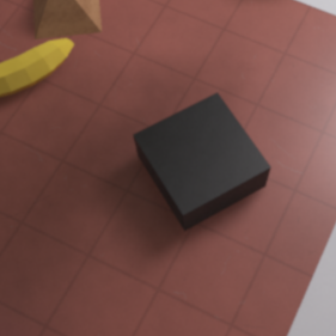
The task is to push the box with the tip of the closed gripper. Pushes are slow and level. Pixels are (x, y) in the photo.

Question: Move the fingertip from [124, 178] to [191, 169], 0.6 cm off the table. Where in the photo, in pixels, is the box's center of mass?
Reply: [201, 161]

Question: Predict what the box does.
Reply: It slides along with almost no turn.
